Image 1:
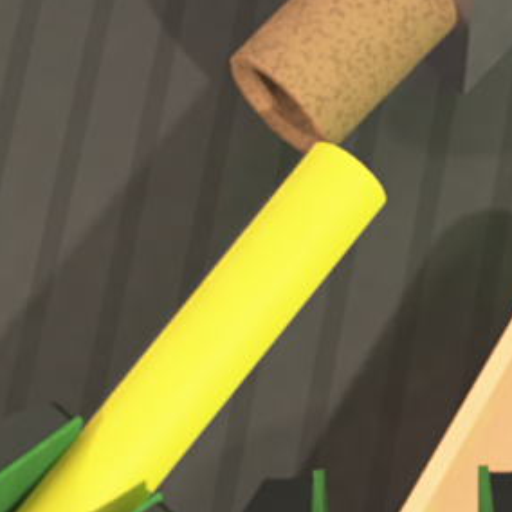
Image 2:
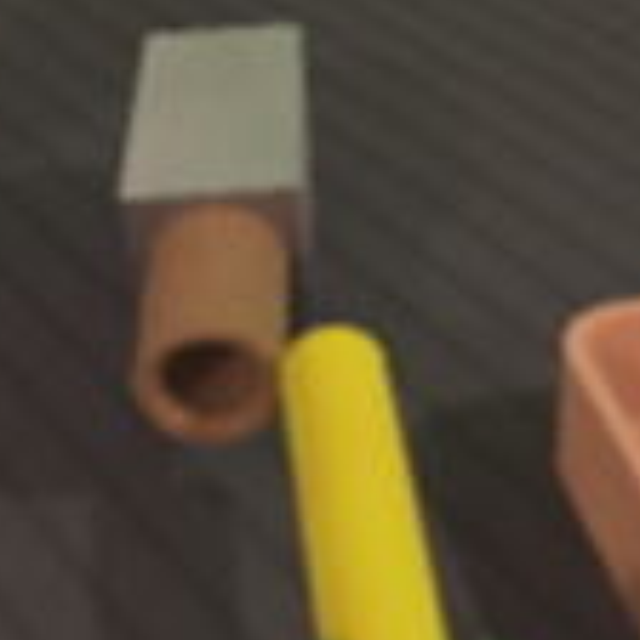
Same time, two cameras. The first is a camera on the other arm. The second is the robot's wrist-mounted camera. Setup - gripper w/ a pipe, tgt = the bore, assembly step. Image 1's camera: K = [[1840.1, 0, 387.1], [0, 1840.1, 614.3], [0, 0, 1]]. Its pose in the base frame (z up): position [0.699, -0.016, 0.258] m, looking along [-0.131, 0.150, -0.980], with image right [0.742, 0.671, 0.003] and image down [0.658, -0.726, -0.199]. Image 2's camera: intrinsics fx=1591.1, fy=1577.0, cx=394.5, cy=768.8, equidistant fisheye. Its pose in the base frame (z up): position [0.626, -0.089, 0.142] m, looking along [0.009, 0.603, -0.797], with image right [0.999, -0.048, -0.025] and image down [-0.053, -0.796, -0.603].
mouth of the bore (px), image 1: [278, 108]
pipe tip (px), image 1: [349, 174]
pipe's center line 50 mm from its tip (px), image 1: [122, 455]
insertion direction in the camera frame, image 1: [0.67, -0.73, 0.15]
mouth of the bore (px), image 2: [209, 388]
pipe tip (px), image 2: [331, 369]
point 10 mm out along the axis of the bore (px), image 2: [207, 440]
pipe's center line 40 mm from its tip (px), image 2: [375, 607]
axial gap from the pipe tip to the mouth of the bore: 2 mm
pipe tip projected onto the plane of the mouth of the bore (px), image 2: [331, 361]
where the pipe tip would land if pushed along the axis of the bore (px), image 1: [357, 166]
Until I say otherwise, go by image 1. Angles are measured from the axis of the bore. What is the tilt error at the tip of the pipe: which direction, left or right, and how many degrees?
Left, 5°
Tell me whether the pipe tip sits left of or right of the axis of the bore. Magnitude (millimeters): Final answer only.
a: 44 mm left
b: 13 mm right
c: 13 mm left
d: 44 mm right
b
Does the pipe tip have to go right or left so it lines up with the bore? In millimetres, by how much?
left, 13 mm
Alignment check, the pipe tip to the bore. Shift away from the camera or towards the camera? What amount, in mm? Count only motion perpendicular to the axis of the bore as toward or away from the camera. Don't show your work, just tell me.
away, 8 mm
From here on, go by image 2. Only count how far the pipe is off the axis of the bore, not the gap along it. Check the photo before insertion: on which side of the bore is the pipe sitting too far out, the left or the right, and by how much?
The right, 15 mm
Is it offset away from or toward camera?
Toward
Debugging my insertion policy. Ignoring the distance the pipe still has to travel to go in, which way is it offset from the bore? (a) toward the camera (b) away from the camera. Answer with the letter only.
a
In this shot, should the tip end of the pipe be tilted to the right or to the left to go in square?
It should be tilted to the right.
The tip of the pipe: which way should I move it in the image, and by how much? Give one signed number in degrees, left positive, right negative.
-5°
